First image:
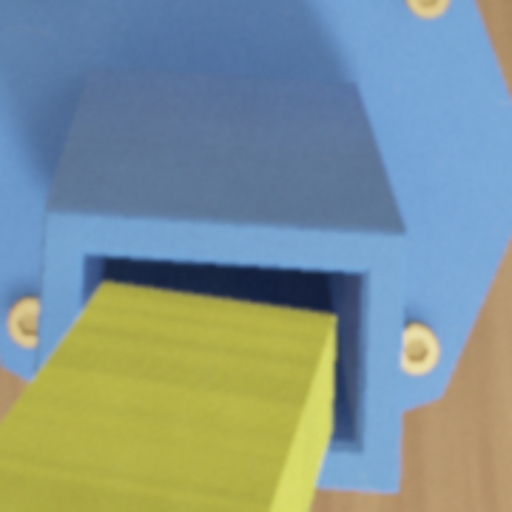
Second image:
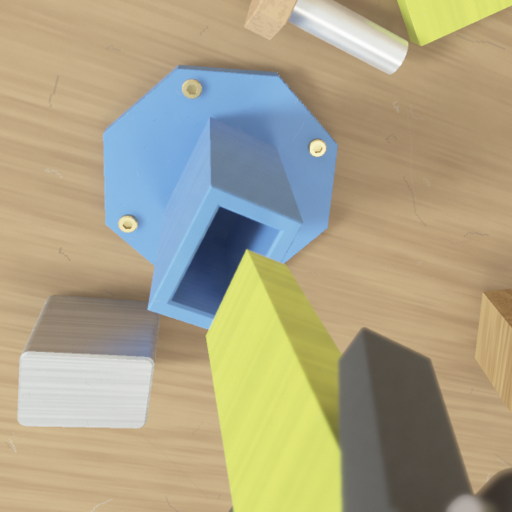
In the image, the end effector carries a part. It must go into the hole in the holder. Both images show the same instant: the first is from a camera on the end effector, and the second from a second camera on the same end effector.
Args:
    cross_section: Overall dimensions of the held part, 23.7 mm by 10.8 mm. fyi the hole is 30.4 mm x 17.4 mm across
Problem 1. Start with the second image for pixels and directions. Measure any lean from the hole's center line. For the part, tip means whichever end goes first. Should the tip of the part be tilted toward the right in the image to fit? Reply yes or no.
yes

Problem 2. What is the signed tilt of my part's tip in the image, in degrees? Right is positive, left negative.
-5°

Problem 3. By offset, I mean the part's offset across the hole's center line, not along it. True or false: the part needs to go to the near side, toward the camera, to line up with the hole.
True

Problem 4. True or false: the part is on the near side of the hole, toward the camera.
False

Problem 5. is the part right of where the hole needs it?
yes

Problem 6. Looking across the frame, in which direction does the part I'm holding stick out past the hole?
To the right.

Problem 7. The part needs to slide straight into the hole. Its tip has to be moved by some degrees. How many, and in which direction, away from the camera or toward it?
10 degrees, toward the camera.

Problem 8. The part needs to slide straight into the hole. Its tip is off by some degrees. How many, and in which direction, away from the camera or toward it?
10 degrees, away from the camera.
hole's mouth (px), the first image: (218, 350)
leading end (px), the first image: (215, 353)
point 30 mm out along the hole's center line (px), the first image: (218, 489)
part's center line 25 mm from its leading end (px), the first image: (156, 473)
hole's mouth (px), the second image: (225, 267)
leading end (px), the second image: (246, 299)
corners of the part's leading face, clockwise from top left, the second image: (246, 248), (285, 263), (245, 348), (205, 335)
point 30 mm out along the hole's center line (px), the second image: (229, 336)
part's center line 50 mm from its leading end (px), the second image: (287, 416)
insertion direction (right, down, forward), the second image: [-0.19, -0.36, 0.91]
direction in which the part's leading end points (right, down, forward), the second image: [-0.27, -0.18, 0.95]
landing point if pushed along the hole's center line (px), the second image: (242, 271)
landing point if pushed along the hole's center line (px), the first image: (215, 302)

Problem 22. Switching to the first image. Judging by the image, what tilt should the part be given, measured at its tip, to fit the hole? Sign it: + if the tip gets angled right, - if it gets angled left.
-11°

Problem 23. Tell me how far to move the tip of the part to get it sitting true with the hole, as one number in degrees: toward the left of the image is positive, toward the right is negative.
11°
